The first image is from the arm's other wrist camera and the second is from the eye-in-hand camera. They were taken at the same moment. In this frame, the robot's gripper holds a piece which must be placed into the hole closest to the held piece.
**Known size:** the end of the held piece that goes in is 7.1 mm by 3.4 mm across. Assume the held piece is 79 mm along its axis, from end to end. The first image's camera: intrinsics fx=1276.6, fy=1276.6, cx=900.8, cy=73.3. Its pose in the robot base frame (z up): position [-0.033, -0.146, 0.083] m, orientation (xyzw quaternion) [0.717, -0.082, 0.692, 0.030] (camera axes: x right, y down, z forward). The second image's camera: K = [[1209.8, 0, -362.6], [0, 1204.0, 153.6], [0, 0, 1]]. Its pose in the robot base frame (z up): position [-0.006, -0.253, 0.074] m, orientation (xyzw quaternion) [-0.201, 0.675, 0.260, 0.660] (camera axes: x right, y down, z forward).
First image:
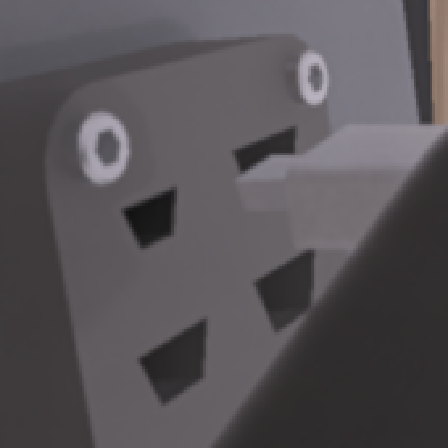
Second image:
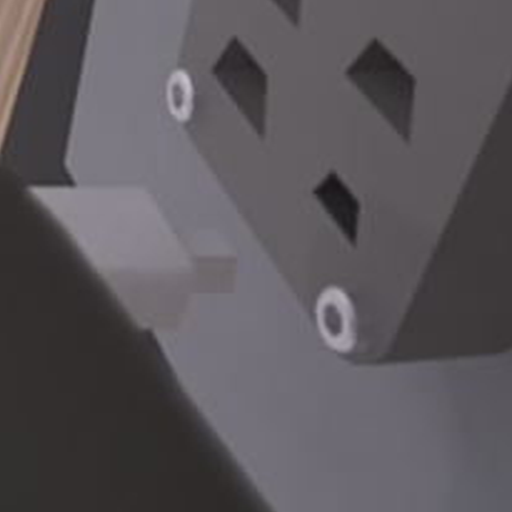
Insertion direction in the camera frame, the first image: [-1.00, 0.07, 0.04]
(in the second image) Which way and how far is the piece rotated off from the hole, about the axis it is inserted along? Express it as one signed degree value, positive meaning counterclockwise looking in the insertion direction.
+5°
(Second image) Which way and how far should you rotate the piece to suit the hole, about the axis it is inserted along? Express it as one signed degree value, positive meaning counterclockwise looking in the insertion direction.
-5°
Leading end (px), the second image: (223, 256)
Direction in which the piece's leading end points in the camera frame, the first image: [-1.00, 0.00, -0.01]
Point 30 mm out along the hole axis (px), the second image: (28, 229)
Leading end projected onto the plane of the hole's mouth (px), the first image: (130, 193)
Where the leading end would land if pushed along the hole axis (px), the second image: (343, 245)
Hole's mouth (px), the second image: (339, 203)
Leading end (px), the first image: (254, 184)
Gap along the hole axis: 11.6 mm
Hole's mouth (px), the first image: (153, 219)
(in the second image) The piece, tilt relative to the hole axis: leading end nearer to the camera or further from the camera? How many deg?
1° further
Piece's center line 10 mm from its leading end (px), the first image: (365, 184)
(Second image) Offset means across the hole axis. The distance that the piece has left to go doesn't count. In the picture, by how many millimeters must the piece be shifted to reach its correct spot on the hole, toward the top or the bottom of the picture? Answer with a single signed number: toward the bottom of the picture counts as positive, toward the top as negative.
-4.1 mm
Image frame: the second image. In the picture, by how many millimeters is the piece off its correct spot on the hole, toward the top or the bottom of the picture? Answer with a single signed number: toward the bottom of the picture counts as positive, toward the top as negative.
+4.1 mm
